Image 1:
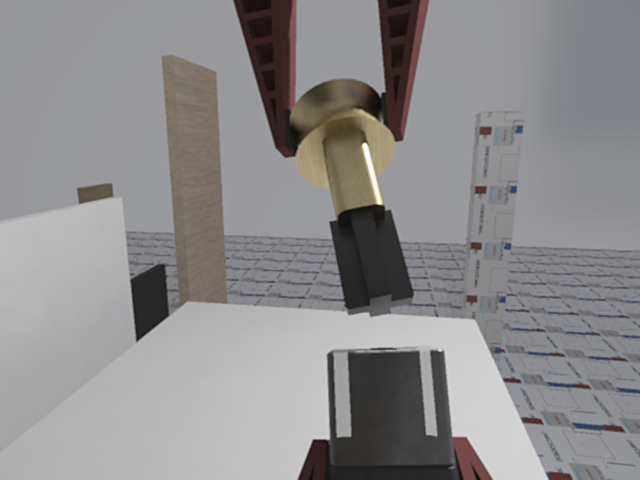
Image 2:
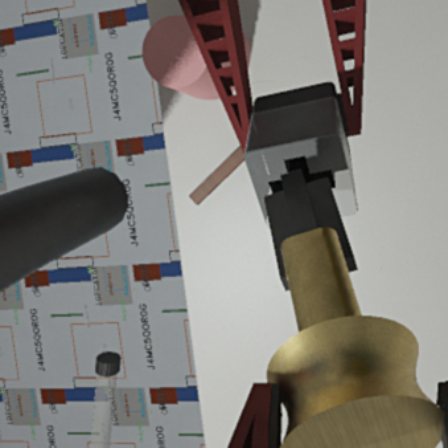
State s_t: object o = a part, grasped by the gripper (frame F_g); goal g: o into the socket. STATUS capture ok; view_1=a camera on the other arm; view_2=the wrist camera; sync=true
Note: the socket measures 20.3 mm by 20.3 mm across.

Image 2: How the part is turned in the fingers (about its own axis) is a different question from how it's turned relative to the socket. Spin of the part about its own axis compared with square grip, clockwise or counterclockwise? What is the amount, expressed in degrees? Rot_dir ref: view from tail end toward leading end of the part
Counterclockwise, 10°
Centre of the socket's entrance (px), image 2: [302, 184]
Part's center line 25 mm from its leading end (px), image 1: [362, 230]
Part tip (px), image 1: [380, 306]
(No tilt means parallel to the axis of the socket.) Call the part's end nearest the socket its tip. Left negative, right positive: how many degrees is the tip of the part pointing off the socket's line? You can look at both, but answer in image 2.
-12°
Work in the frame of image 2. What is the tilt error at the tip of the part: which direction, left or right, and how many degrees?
Left, 12°
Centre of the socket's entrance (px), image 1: [382, 348]
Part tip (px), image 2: [297, 193]
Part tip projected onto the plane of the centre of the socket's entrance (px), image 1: [383, 349]
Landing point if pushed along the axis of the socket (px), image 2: [298, 171]
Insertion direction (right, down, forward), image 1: [0.04, 0.97, -0.22]
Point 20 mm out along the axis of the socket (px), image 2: [301, 224]
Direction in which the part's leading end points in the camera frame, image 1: [0.16, 0.88, -0.46]
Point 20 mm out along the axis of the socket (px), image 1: [378, 280]
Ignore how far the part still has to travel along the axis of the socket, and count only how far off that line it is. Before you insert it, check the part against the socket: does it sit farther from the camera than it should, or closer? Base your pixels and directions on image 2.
Closer
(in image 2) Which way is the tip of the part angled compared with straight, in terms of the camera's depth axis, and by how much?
Toward the camera, 11°
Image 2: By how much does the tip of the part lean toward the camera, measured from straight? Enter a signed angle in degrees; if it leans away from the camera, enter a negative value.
11°
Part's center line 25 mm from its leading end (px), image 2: [316, 262]
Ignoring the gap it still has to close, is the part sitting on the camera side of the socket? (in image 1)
Yes
